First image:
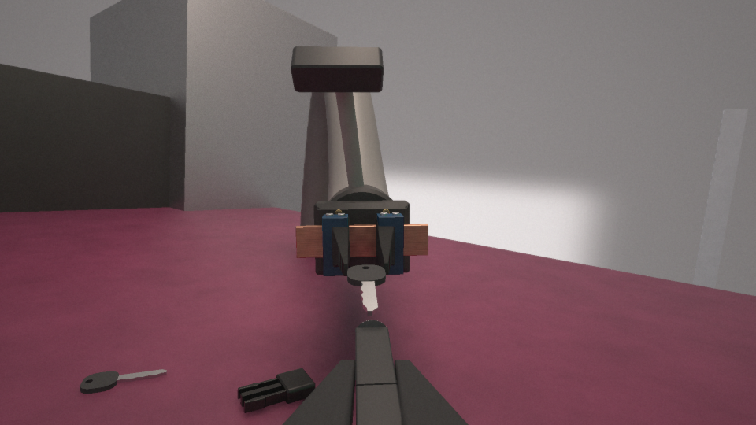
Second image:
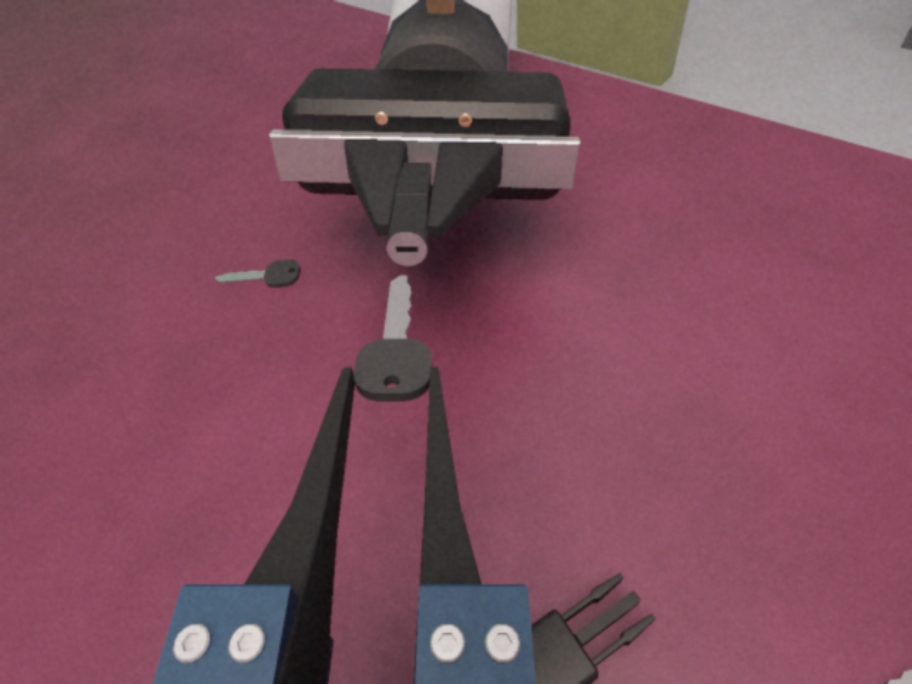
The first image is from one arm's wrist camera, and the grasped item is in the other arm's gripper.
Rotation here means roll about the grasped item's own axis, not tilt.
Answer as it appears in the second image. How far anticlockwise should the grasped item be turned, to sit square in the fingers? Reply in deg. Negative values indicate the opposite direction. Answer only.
0
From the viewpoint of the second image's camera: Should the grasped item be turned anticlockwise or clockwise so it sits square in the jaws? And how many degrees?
0 degrees
